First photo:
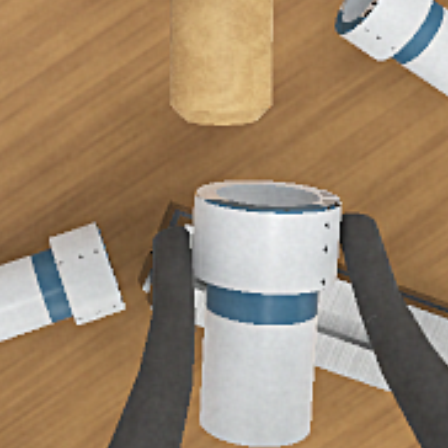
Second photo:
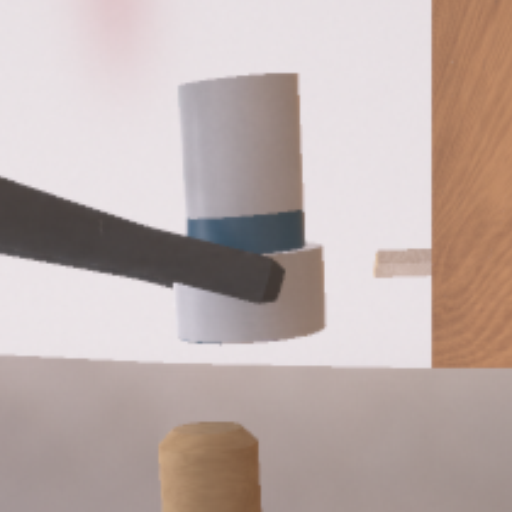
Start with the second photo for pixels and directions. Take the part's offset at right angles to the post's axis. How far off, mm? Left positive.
-6.6 mm
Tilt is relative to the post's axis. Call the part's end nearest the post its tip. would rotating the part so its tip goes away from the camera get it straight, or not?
no
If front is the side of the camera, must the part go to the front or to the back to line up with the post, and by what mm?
To the front, 7.3 mm.
